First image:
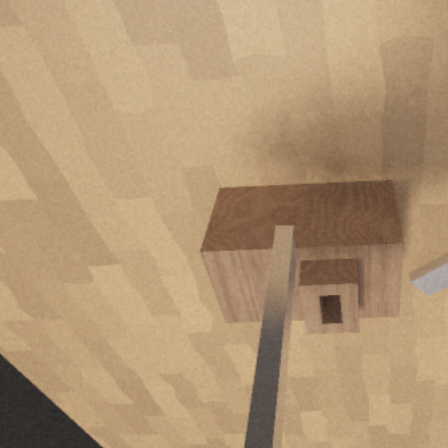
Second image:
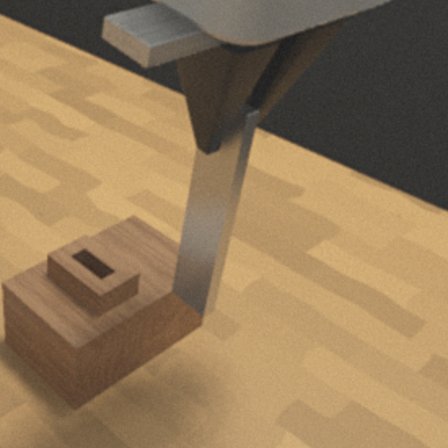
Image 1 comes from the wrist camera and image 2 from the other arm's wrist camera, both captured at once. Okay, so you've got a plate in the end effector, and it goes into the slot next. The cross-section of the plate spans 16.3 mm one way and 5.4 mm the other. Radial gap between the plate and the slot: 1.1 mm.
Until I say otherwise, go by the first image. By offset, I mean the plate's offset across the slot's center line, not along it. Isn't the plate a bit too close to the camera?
Yes

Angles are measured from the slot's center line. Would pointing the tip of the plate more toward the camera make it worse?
No

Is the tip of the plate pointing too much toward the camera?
No

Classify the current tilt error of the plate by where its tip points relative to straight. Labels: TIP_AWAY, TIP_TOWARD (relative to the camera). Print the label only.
TIP_AWAY

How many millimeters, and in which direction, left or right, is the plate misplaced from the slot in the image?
16.2 mm, left

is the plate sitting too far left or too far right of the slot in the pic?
too far left

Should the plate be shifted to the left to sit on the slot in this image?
No
